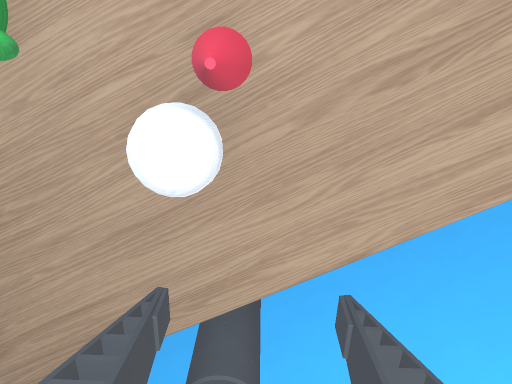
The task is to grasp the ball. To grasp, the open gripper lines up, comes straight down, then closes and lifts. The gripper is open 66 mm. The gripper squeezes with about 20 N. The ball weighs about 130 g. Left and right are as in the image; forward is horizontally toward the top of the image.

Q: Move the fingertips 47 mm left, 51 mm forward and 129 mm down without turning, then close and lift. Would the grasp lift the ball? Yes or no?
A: No

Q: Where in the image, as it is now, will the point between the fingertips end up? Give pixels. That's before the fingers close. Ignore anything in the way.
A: [188, 117]
